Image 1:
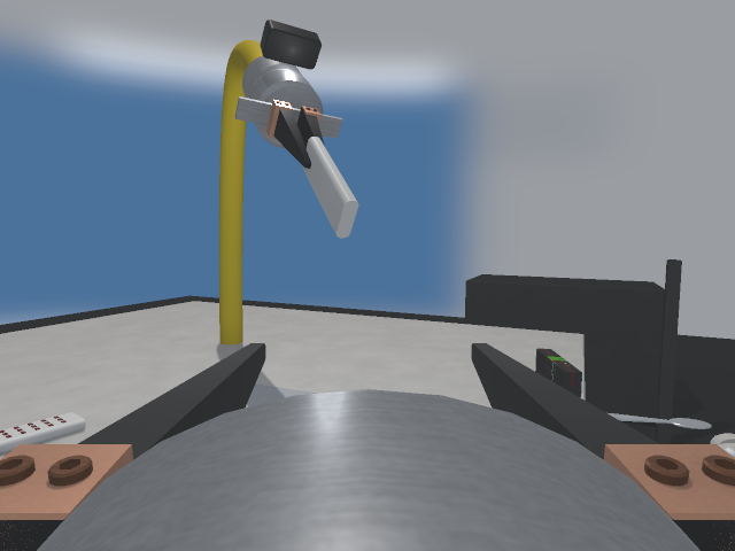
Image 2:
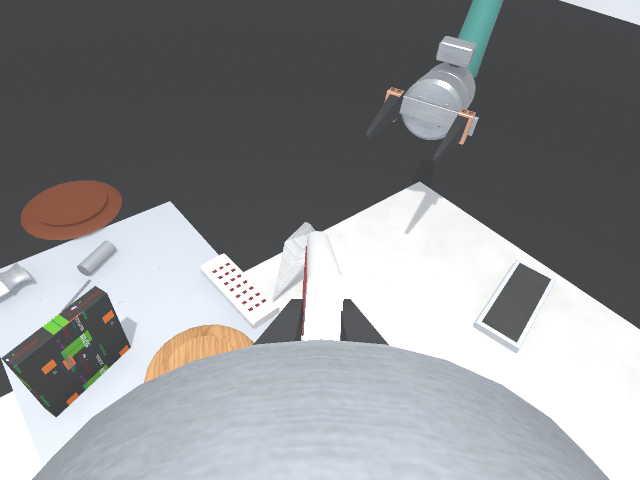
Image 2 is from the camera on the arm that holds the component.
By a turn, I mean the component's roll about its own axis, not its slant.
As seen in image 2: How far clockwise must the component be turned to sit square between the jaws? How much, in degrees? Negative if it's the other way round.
-4

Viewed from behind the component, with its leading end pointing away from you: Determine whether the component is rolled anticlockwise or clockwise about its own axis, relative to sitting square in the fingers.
Clockwise

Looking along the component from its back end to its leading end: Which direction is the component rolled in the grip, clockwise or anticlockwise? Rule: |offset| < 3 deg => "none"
Clockwise
